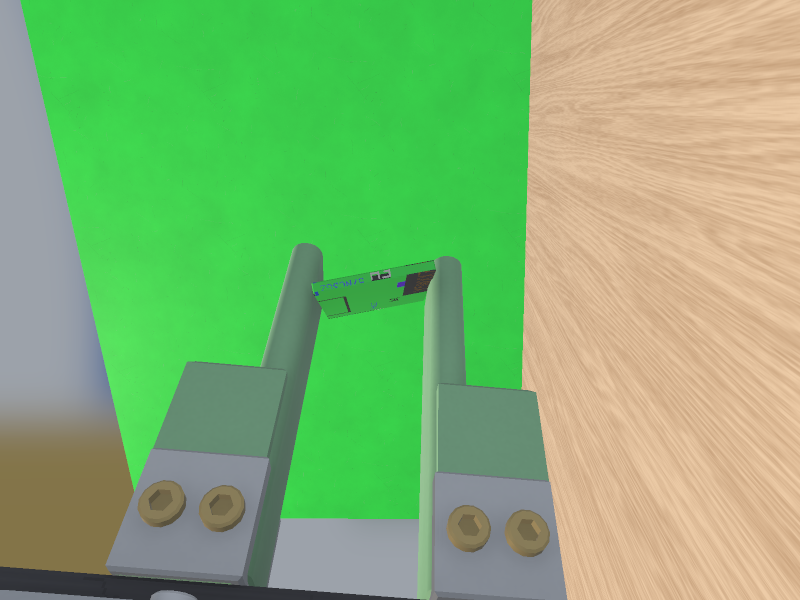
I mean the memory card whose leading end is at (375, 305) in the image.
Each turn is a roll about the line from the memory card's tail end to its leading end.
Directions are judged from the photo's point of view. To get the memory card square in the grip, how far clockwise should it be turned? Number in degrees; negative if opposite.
16
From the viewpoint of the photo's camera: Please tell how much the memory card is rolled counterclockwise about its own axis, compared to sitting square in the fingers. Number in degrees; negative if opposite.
16
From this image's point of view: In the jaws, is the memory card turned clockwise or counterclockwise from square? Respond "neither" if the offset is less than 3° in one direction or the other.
counterclockwise
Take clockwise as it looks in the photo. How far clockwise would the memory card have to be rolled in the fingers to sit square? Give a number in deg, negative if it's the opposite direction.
16
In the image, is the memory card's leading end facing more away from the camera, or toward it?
away
